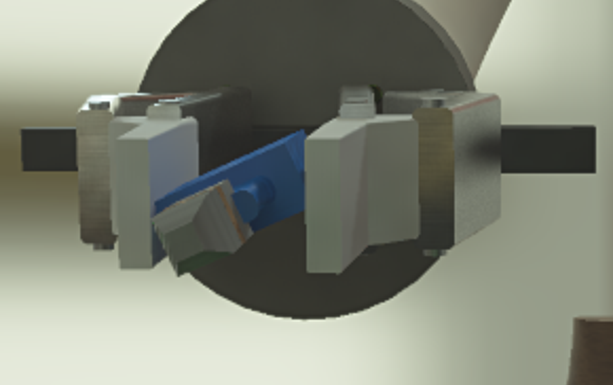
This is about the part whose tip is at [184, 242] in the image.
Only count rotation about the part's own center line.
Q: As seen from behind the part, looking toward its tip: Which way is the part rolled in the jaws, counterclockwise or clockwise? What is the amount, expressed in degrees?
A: 24.0° clockwise

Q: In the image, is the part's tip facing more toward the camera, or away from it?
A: Toward
